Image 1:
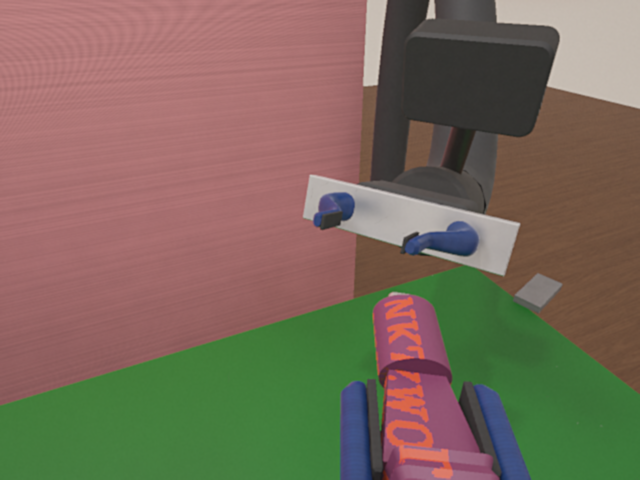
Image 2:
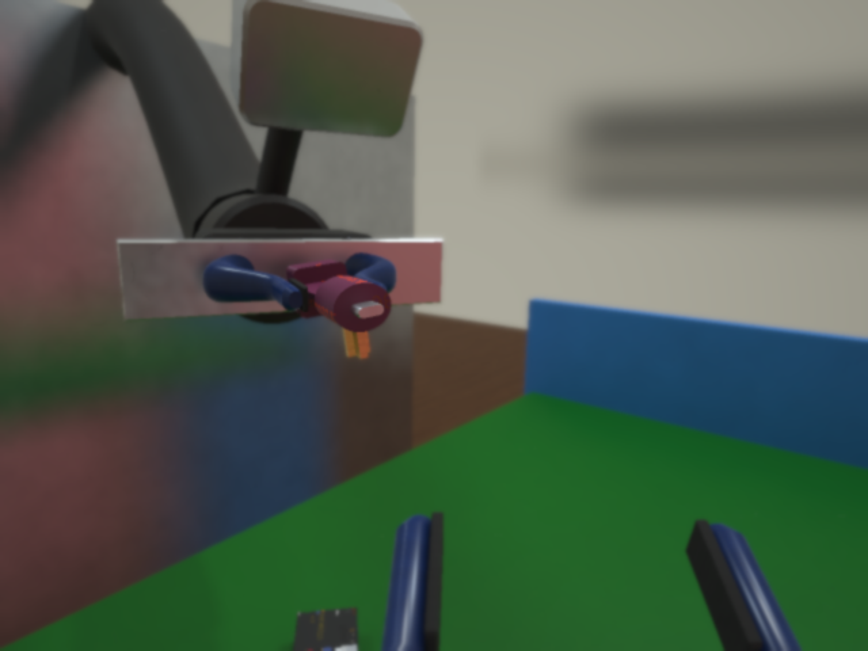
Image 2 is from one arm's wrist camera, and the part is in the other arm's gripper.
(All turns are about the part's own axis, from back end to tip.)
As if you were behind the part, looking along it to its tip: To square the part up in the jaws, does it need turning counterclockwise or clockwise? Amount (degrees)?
7.9° counterclockwise
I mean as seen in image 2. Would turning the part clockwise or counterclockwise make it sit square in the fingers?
clockwise
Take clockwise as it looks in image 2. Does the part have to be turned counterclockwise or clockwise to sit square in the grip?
clockwise
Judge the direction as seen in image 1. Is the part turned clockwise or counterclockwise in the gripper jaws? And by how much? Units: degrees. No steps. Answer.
7.9° clockwise
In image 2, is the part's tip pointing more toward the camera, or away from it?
toward
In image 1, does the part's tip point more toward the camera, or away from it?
away
